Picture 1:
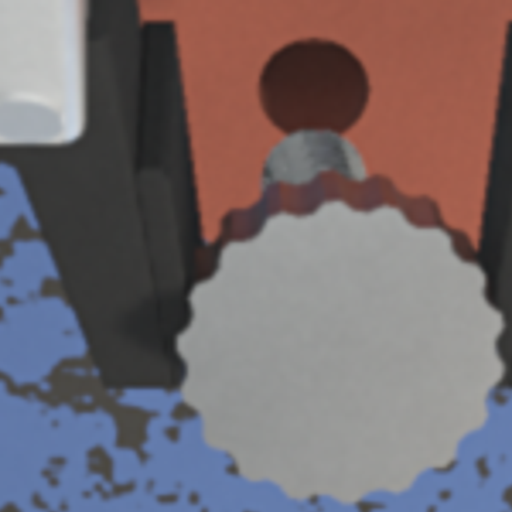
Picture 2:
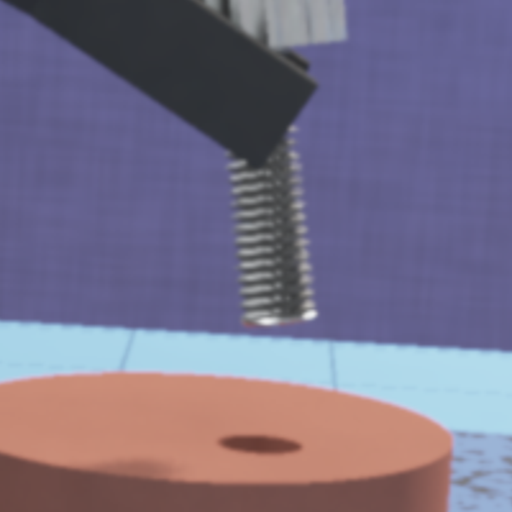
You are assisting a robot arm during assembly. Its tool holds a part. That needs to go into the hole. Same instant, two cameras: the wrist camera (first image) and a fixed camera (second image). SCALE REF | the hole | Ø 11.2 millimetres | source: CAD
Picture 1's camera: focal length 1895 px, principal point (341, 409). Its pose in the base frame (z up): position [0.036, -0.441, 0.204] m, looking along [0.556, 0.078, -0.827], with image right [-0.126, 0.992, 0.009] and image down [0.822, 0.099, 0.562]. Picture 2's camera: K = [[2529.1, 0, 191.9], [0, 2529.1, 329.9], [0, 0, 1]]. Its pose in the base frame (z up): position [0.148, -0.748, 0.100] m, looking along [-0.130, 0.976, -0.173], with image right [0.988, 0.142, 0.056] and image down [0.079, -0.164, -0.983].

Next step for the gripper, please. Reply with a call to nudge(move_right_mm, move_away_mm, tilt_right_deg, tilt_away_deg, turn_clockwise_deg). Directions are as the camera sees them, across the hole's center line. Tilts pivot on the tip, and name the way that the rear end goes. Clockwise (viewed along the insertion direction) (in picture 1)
nudge(0.0, -1.5, -3, 9, 0)
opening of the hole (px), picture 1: (313, 90)
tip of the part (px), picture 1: (312, 178)
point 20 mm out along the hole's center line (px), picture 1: (313, 183)
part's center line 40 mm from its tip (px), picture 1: (340, 347)
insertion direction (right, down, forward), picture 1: [-0.01, -0.56, 0.83]
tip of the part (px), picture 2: (278, 320)
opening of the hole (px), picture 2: (259, 444)
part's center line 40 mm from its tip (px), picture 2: (247, 6)
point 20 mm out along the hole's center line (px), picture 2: (269, 291)
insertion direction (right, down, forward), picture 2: [-0.06, 0.98, 0.17]
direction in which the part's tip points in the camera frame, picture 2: [0.10, 0.99, 0.12]
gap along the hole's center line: 16.2 mm
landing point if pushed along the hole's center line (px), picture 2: (270, 445)
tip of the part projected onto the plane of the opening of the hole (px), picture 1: (313, 103)
